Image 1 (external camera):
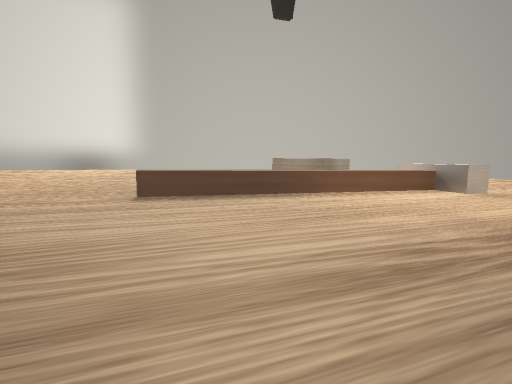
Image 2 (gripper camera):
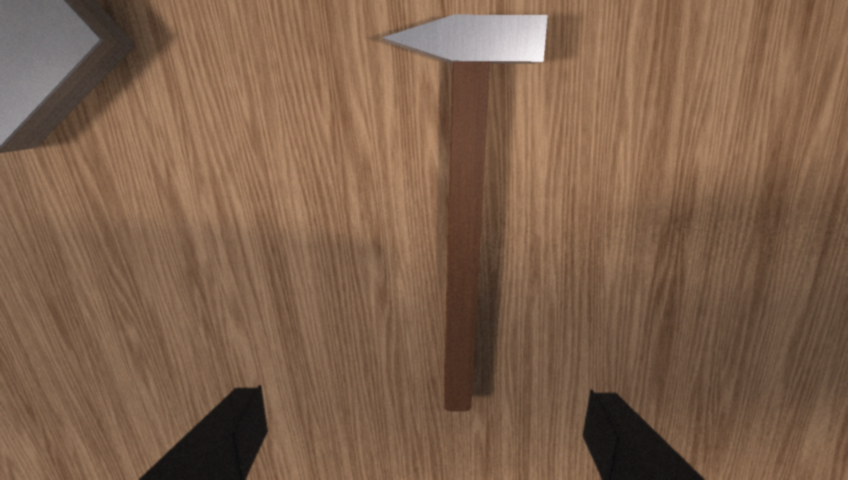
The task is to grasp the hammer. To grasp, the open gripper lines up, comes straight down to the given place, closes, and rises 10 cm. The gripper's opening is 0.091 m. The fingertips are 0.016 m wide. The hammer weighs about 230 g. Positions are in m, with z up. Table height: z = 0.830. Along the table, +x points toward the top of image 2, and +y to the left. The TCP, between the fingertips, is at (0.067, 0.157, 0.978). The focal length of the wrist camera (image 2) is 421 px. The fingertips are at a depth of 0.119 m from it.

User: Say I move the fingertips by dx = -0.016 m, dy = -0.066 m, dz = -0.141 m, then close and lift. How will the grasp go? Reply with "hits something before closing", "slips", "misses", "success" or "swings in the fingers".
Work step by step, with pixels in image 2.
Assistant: Open fingertips: (459, 266) and (608, 268)
Their height above the table: 0.007 m
Way in: a finger hits the hammer at (459, 283).
Answer: hits something before closing
